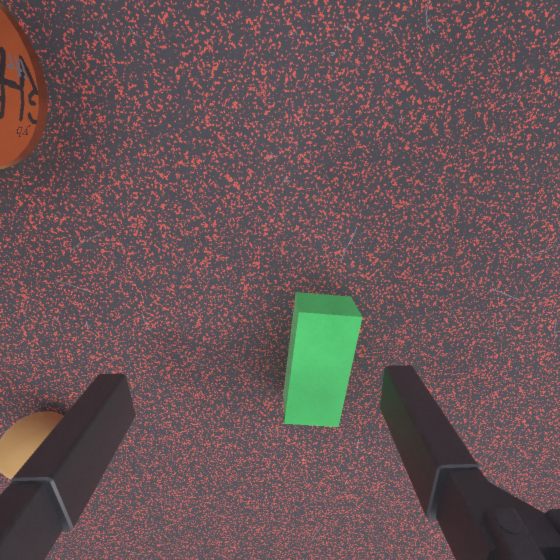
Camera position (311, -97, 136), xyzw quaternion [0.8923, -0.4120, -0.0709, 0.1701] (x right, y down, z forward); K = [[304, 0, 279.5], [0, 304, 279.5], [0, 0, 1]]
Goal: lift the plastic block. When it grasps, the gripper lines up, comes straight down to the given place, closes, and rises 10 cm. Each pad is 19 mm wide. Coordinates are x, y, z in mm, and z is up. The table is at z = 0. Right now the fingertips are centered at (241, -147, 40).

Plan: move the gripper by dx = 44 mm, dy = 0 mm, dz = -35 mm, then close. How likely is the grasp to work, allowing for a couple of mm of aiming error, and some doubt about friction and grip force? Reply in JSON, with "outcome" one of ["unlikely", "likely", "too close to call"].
{"outcome": "too close to call"}

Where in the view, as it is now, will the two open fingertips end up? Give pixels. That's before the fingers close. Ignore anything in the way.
(214, 283) and (427, 277)

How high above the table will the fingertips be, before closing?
5 mm

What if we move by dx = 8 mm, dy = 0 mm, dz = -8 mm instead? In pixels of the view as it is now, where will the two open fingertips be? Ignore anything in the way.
(150, 369) and (389, 362)

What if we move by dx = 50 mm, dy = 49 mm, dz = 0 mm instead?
(77, 219) and (393, 210)

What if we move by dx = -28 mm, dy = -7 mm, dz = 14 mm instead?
(94, 475) and (351, 467)

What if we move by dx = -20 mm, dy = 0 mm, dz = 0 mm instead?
(107, 424) and (346, 417)
